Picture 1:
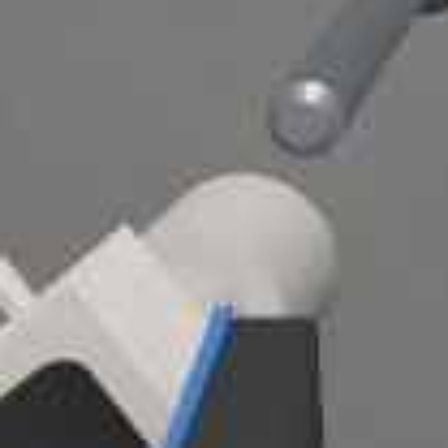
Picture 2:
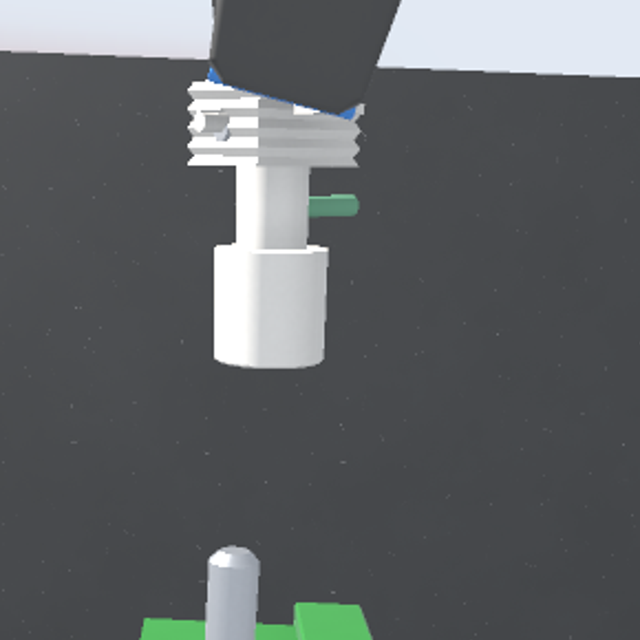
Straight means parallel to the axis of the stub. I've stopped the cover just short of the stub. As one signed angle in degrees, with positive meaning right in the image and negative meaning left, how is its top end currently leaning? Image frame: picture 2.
-2°

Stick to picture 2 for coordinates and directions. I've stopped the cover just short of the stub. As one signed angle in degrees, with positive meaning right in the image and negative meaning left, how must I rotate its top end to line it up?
2°

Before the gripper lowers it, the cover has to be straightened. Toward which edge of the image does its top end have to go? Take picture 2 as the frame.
Right

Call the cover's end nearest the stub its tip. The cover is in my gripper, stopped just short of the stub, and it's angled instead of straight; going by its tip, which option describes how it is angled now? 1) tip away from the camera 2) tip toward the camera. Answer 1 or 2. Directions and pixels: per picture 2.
1

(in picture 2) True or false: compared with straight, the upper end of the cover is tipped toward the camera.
True

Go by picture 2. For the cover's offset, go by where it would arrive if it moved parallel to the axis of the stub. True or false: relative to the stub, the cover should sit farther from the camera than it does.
False

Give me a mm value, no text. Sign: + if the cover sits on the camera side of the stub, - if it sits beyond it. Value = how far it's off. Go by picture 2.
-1

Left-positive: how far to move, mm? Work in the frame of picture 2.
3 mm

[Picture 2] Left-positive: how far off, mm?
-3 mm

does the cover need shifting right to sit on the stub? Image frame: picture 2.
no
